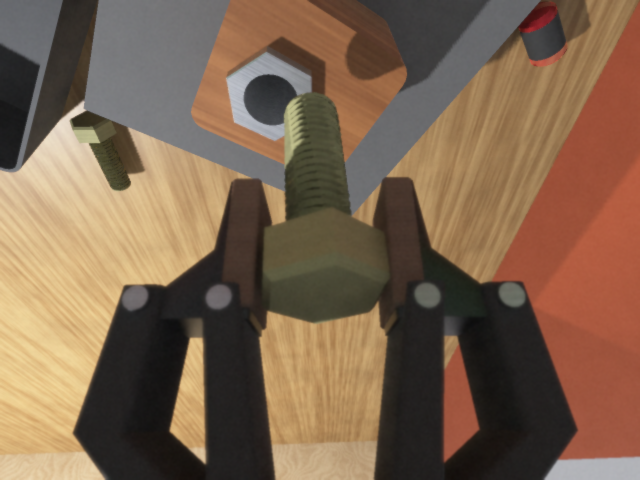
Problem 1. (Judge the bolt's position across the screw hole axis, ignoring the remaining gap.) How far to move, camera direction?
3.0 mm away from the camera.
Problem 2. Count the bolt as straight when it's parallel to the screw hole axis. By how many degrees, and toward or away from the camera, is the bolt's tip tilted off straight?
6.3 degrees, toward the camera.
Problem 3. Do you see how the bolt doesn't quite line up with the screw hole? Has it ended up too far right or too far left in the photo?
It's ended up too far right.
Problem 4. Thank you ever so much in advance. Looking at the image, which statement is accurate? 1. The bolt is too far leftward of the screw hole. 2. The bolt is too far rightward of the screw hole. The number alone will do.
2
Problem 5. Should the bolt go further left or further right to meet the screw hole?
left
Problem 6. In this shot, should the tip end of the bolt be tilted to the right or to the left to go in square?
It should be tilted to the right.
